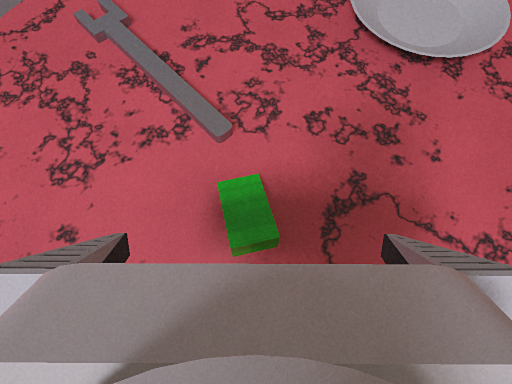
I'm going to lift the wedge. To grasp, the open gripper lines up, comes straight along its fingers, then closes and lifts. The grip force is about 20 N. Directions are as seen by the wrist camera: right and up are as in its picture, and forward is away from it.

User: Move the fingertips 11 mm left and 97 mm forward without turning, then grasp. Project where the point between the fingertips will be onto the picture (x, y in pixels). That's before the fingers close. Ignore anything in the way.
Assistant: (240, 222)

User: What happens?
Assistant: It's held firmly, and lifts cleanly.
